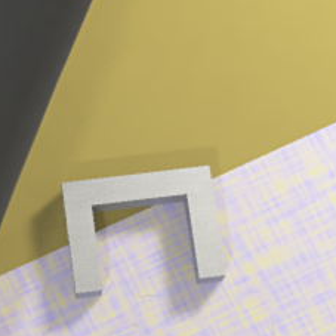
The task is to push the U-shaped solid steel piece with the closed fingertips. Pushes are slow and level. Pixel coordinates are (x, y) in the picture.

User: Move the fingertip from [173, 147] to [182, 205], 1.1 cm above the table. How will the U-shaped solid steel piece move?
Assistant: It slides, and turns clockwise by about 25° (seen from above).
